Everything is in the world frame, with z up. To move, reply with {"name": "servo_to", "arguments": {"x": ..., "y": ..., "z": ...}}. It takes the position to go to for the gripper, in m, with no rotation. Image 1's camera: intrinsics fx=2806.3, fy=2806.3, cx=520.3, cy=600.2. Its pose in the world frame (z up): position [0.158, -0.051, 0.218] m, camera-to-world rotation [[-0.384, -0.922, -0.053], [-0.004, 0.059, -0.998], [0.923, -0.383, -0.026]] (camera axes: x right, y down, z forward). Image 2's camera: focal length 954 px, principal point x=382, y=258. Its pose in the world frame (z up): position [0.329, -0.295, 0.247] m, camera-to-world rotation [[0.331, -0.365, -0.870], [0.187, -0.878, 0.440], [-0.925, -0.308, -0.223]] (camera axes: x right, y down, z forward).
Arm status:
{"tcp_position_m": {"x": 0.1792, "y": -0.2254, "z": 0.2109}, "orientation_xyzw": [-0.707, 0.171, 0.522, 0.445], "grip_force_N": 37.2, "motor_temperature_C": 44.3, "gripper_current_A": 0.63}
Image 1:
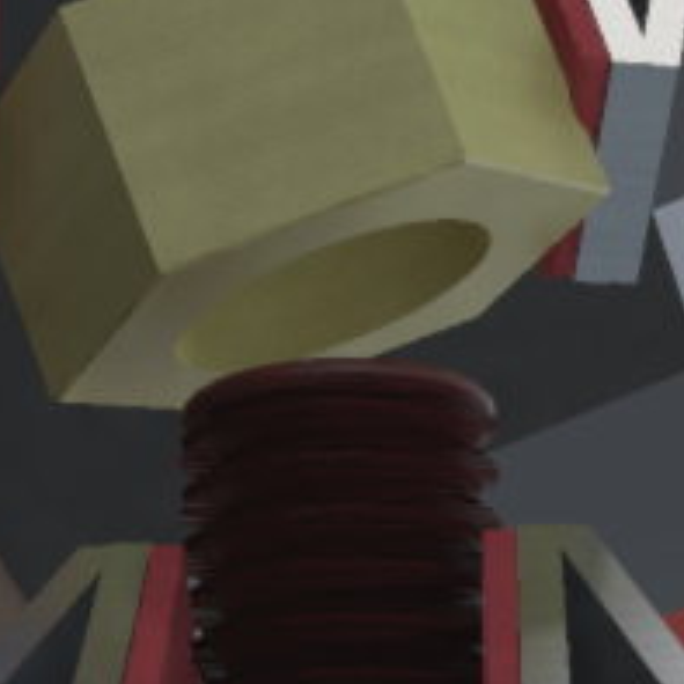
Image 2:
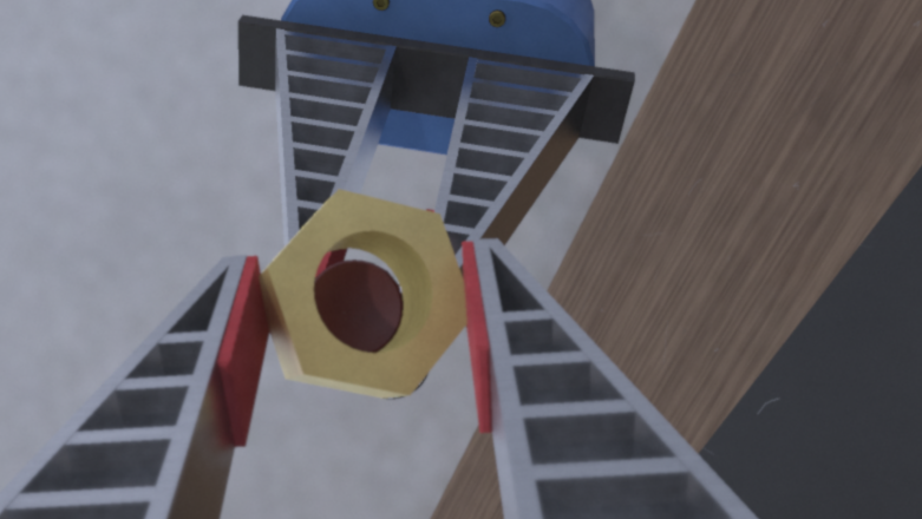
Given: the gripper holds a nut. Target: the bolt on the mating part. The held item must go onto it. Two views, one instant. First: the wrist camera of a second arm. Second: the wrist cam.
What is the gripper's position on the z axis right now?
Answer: 0.2109

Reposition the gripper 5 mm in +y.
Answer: {"name": "servo_to", "arguments": {"x": 0.1792, "y": -0.2204, "z": 0.2109}}
